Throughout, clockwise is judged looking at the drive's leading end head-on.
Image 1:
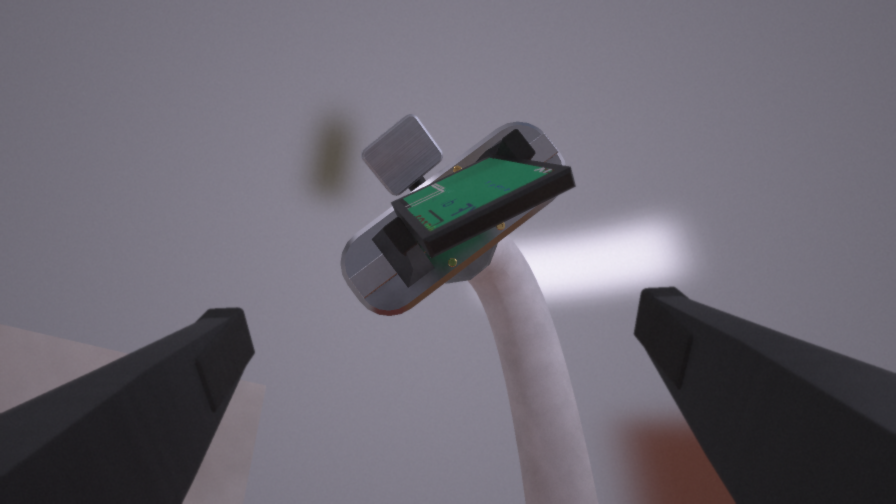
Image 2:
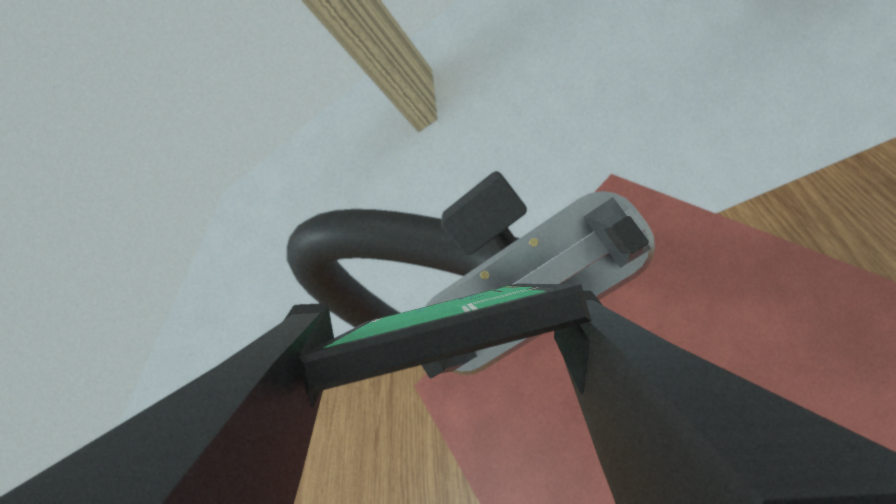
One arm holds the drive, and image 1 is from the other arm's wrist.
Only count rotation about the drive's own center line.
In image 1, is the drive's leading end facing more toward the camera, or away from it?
toward
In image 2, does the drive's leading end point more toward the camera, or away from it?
away
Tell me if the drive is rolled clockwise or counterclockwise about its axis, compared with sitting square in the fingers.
clockwise
